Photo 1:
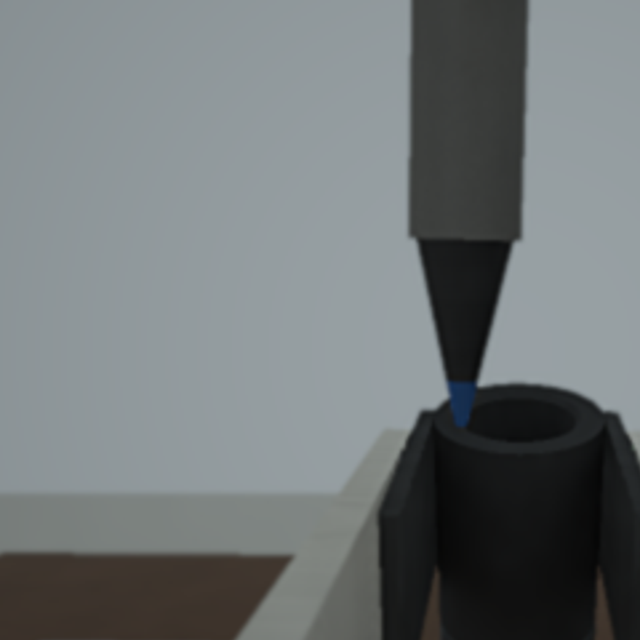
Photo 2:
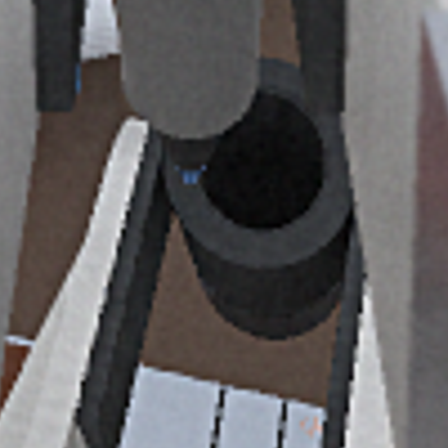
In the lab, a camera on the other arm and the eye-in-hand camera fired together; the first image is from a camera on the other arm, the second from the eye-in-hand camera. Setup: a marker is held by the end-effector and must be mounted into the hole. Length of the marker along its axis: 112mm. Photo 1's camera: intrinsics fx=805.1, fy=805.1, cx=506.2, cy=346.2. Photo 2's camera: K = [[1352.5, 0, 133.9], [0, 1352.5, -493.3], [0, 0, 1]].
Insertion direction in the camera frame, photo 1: [0.00, 0.94, 0.33]
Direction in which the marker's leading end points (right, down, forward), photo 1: [-0.03, 0.99, 0.12]
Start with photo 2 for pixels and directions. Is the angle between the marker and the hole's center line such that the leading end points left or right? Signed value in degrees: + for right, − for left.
-4
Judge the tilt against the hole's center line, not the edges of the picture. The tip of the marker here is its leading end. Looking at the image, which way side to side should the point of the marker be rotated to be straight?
Right
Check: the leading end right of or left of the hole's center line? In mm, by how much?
Left, 8.6 mm
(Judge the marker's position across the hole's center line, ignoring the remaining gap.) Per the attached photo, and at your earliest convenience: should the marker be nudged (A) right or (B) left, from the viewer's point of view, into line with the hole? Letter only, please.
A
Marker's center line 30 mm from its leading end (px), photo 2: (189,45)
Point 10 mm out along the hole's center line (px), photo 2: (257,134)
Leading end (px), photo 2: (190,177)
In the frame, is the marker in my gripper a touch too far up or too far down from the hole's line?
down
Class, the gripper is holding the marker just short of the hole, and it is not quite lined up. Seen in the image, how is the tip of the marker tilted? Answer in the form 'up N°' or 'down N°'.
down 12°
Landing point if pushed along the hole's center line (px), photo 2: (190,178)
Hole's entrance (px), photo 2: (260,157)
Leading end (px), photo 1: (461,425)
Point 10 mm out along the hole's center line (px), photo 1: (519,347)
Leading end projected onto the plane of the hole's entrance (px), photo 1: (461,427)
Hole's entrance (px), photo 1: (519,415)
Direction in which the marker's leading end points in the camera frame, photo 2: [0.03, 0.78, 0.62]
